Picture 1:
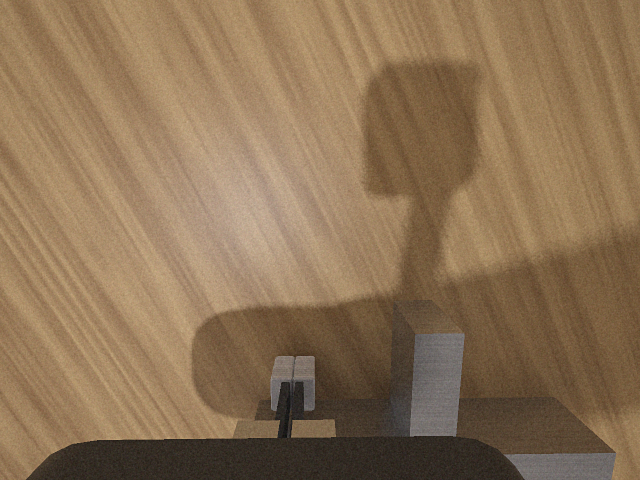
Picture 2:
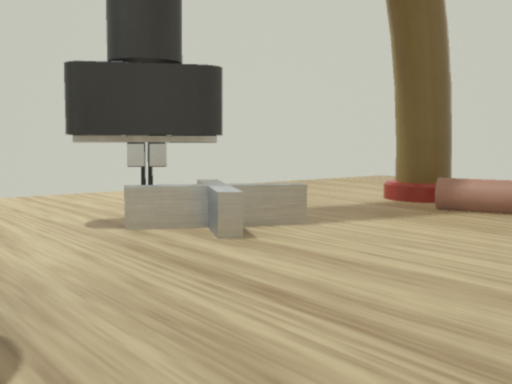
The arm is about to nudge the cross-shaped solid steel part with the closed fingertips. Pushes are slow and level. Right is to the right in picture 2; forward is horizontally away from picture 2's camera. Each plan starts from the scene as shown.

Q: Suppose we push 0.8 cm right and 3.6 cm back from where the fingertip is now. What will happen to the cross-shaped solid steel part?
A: It slides, and turns counterclockwise by about 20° (seen from above).

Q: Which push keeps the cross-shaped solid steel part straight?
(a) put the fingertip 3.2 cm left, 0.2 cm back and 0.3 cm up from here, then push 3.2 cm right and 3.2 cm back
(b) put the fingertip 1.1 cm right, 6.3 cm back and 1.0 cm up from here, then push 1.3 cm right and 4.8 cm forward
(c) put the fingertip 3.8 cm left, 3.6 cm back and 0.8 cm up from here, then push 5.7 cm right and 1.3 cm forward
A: (c)

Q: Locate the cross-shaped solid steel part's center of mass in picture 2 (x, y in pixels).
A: (217, 205)

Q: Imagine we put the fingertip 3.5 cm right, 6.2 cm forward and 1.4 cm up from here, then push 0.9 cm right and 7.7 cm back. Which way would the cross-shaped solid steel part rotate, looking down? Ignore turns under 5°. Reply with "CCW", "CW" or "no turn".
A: CCW

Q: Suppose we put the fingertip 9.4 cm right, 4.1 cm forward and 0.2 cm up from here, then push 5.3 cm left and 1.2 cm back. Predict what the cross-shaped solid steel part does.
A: It slides, and turns counterclockwise by about 20° (seen from above).

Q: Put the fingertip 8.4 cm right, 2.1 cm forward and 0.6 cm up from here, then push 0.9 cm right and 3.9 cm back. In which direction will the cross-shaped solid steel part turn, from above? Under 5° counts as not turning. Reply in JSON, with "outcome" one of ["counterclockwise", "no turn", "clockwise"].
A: {"outcome": "clockwise"}

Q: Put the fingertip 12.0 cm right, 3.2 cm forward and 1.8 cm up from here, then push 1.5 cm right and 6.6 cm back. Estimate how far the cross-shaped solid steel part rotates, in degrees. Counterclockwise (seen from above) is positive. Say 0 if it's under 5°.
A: -33

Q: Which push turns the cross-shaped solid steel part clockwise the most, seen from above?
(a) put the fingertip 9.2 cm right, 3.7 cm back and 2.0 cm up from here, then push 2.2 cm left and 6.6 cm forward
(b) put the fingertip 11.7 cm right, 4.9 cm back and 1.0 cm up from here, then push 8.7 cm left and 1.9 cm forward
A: (b)

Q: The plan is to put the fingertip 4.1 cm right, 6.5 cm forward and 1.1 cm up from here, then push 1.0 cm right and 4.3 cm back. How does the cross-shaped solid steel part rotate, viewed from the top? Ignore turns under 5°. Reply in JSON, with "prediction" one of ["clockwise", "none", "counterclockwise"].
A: {"prediction": "none"}

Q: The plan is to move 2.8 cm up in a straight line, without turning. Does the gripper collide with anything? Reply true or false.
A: false
